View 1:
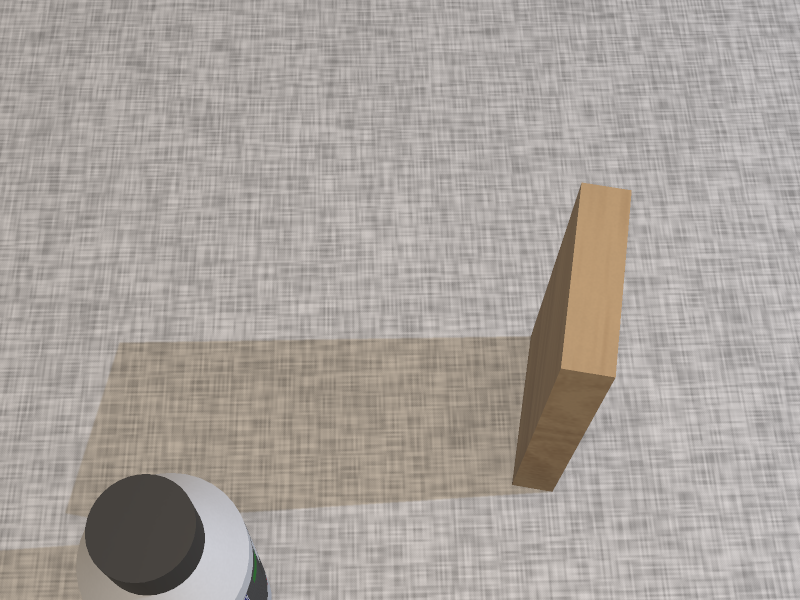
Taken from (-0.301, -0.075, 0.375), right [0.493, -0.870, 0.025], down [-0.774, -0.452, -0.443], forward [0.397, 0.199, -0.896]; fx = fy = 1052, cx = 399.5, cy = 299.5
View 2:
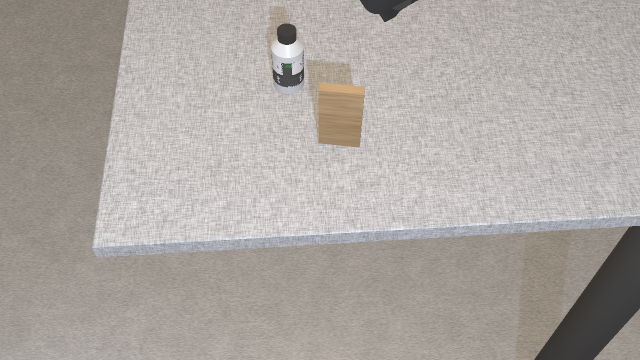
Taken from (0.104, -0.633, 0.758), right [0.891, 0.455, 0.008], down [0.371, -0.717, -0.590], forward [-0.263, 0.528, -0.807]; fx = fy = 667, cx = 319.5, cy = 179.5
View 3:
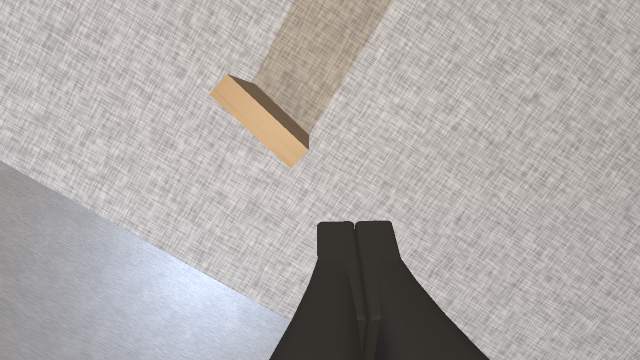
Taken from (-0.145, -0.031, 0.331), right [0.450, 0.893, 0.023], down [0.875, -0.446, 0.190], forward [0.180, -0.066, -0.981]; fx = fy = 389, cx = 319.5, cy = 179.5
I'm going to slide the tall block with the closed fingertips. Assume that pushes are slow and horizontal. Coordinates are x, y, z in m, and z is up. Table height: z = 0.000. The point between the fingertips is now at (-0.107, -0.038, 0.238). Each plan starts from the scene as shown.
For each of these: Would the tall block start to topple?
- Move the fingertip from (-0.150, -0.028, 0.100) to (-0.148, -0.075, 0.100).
Yes.
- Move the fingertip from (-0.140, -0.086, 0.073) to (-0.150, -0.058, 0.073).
Yes.
